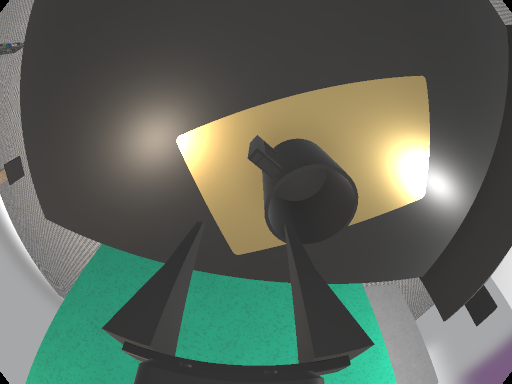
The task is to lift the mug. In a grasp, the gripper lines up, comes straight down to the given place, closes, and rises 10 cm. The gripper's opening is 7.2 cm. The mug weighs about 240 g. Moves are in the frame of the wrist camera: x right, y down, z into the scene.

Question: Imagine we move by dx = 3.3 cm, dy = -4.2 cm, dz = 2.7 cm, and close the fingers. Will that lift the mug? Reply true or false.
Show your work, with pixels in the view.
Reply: Open fingertips: (242, 178) and (312, 179)
Their height above the table: 4.5 cm
Way in: clear.
The fingers overlap it by 4.2 cm from their tips.
Width at the pads: 0.8 cm
Once gripped, the pads press on it head-on.
Weight: about 240 g
Center of mass: (298, 181), 3.6 cm horizontally from the middle of where it's gripped
The pads can hold that.
Answer: true

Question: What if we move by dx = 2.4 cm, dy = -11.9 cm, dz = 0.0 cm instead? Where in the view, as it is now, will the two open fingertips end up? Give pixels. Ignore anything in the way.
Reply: (232, 96) and (306, 99)

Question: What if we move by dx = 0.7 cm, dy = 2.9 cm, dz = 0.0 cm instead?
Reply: (212, 254) and (290, 256)

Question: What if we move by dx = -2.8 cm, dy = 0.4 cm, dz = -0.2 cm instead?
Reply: (175, 227) and (252, 230)

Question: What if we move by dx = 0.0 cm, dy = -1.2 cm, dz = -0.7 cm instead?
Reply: (201, 210) and (285, 212)

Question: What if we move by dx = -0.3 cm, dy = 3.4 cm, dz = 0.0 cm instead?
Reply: (202, 258) and (279, 261)

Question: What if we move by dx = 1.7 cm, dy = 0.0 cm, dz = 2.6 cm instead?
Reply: (226, 219) and (296, 220)

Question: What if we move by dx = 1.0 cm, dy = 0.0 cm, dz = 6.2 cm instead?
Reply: (225, 215) and (285, 216)

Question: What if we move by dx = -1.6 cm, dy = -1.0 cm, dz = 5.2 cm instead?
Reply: (202, 207) and (263, 209)
